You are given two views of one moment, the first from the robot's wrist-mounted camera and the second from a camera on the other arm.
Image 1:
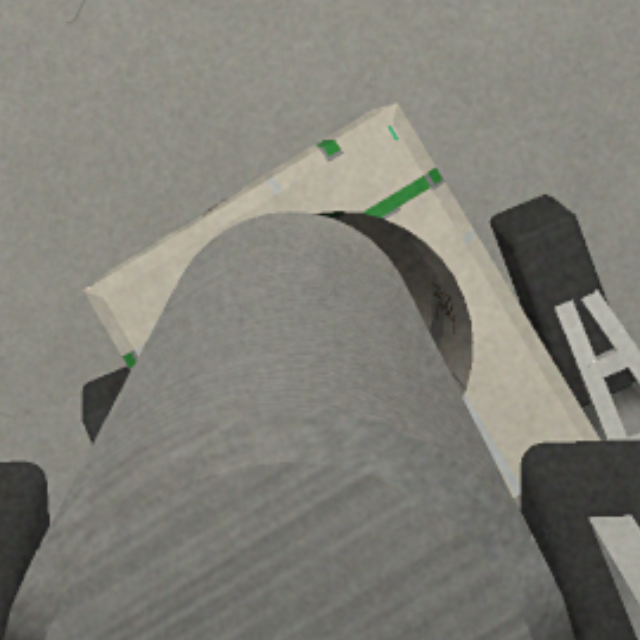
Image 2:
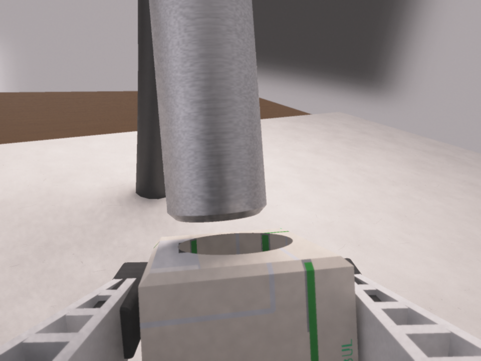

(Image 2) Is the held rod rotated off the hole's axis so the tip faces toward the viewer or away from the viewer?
away
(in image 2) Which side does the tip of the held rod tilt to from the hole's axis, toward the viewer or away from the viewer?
away
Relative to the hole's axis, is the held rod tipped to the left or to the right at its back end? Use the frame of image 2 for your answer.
left
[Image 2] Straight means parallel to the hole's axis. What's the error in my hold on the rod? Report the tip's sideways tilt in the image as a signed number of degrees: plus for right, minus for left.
2°
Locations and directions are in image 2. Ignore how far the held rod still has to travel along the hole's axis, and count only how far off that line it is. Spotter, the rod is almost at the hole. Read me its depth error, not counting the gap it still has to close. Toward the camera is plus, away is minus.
-4.1 mm
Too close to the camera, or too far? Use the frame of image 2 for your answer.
Too far.
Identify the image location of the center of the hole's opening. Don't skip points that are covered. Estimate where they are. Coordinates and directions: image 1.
(340, 345)
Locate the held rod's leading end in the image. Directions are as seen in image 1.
(290, 334)
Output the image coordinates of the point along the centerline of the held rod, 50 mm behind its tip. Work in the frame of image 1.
(290, 438)
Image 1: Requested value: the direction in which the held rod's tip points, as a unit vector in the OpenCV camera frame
[0.00, 0.01, 1.00]
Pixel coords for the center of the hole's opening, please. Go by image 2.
(235, 242)
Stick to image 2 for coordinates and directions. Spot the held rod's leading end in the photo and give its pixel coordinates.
(218, 214)
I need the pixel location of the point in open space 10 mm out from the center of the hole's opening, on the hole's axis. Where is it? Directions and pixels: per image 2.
(233, 204)
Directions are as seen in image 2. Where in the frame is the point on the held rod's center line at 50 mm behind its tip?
(203, 29)
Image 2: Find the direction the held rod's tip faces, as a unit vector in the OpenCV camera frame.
[0.08, 1.00, 0.04]
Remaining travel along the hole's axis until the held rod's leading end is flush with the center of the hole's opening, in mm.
7.0 mm
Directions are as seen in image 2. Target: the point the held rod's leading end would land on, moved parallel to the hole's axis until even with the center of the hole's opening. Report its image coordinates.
(219, 240)
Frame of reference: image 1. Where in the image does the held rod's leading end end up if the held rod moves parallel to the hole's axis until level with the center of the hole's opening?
(290, 327)
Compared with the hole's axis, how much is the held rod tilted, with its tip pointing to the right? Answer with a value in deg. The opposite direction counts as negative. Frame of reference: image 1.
1
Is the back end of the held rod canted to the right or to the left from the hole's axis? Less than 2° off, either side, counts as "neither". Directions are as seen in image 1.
neither
